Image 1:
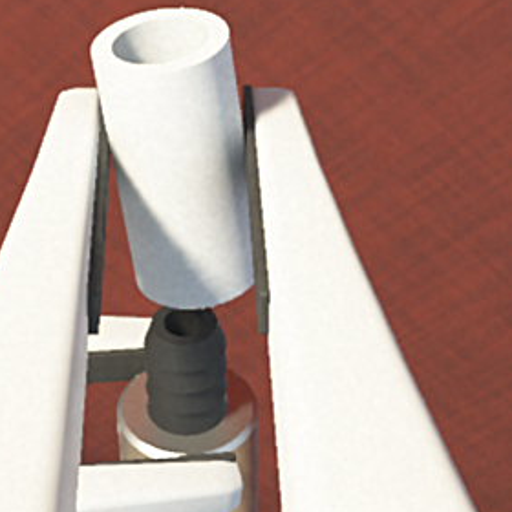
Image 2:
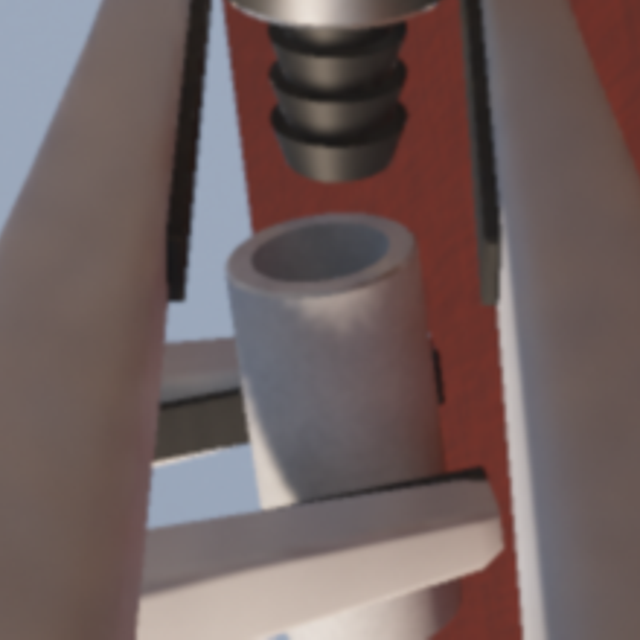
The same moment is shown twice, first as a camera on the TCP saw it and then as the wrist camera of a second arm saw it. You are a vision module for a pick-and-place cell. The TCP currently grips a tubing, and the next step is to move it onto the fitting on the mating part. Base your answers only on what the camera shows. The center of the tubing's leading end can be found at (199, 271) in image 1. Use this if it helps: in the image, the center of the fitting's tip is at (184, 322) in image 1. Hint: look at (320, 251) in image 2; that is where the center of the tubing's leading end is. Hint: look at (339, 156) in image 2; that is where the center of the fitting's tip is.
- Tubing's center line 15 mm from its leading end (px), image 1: (178, 149)
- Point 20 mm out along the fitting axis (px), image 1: (178, 174)
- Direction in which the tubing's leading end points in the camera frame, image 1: [0.15, 0.86, 0.49]
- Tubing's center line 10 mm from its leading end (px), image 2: (339, 383)
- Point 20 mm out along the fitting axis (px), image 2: (343, 413)
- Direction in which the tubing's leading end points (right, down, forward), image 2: [-0.13, -0.95, -0.29]
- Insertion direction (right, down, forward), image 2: [-0.01, -0.92, -0.39]
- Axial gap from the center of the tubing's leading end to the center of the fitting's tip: 8 mm
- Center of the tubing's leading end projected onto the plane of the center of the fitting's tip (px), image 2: (318, 145)
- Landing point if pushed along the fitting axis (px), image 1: (201, 328)
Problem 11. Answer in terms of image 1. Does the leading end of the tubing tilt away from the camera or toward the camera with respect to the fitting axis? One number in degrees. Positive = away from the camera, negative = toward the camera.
-6
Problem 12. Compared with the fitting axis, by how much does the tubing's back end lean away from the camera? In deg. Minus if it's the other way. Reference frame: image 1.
6
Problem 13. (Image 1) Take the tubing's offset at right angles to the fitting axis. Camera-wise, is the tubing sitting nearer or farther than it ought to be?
nearer
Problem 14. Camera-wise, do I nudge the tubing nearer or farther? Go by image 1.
farther
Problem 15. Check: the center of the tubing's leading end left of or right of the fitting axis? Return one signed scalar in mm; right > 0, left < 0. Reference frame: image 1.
2
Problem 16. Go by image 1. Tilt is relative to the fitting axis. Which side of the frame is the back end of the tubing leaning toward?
Left
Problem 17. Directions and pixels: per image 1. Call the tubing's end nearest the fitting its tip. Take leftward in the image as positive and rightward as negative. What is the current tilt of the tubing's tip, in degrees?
-7°
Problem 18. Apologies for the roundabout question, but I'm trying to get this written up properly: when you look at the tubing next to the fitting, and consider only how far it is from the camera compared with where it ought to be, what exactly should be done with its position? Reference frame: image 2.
Move it closer to the camera
